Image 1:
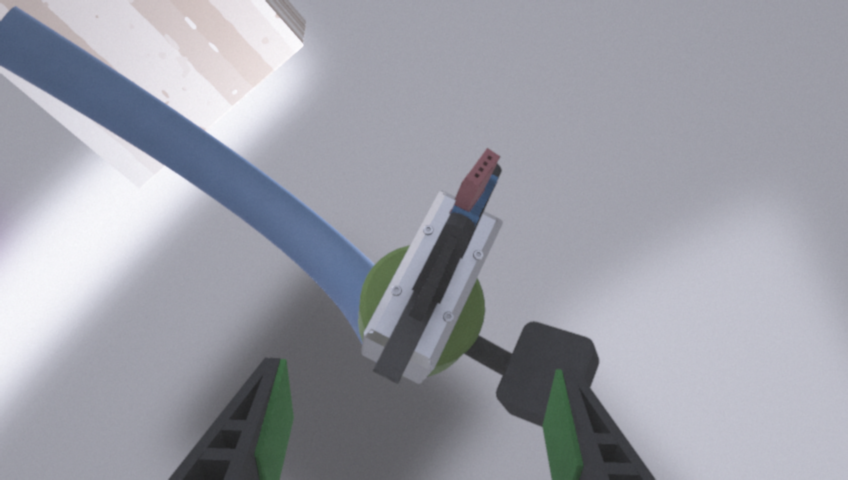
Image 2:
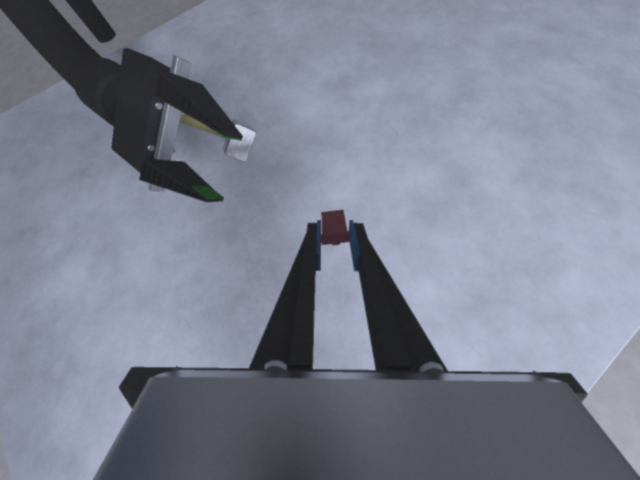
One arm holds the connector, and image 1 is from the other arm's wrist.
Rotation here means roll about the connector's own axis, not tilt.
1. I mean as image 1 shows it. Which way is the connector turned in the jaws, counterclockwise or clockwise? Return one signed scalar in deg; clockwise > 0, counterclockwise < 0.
+8

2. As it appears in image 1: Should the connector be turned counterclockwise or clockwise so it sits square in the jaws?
Counterclockwise

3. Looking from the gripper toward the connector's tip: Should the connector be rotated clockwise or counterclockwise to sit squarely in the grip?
Clockwise
